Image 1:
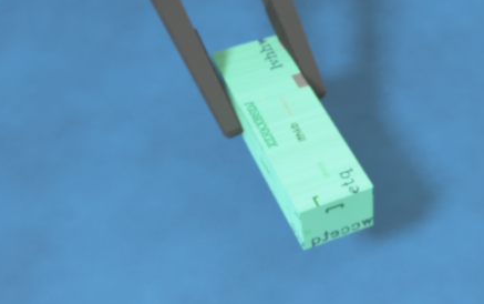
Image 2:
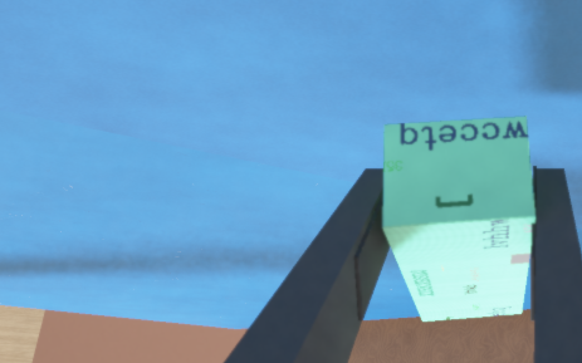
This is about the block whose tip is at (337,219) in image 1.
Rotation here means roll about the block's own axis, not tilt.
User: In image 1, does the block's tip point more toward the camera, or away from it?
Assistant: Toward

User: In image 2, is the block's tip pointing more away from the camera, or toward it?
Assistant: Away

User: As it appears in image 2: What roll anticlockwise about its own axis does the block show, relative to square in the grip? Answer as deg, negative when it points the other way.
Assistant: +5

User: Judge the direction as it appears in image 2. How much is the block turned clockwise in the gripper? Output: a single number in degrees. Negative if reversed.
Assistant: -5
